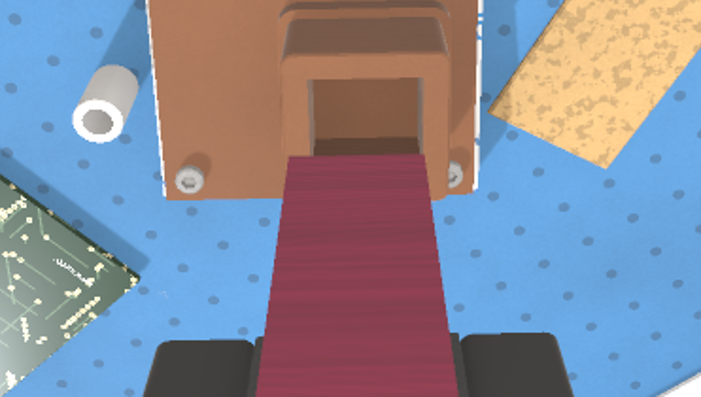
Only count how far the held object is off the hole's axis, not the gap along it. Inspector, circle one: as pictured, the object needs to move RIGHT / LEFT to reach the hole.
Right

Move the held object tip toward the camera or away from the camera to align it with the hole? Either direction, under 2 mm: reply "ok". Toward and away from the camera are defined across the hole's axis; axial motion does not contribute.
Away

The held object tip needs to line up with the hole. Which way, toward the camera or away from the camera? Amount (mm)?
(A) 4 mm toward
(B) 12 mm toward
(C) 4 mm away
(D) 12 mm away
C

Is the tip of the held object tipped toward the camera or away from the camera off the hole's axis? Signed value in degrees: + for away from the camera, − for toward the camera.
0

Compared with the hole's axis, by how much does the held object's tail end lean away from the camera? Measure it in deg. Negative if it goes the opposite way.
0
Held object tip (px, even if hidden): (357, 211)
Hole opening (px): (366, 130)
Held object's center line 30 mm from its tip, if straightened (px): (358, 361)
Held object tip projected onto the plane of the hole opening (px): (357, 111)
